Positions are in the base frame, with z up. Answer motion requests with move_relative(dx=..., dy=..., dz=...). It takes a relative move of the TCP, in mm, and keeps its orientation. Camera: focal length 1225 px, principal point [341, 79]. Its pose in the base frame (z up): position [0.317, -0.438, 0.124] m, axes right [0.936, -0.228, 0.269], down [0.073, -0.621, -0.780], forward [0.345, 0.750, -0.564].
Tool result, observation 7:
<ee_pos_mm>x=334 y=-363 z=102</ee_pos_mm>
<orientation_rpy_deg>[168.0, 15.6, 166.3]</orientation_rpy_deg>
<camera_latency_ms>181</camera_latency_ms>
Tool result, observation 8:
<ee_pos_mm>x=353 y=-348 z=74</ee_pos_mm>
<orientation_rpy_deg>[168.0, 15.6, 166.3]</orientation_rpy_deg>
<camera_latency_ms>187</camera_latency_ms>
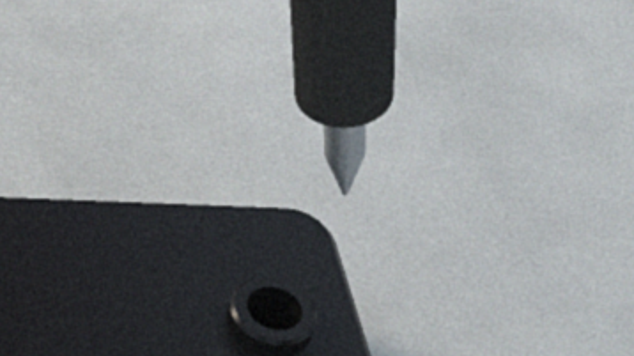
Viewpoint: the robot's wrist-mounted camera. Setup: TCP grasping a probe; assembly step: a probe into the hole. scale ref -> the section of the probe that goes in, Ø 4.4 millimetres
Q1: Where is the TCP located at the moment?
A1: x=353 y=-348 z=74

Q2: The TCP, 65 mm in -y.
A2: move_relative(dx=0, dy=-65, dz=0)

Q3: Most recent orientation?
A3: [168.0, 15.6, 166.3]

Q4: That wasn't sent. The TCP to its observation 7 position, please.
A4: move_relative(dx=-19, dy=-15, dz=28)
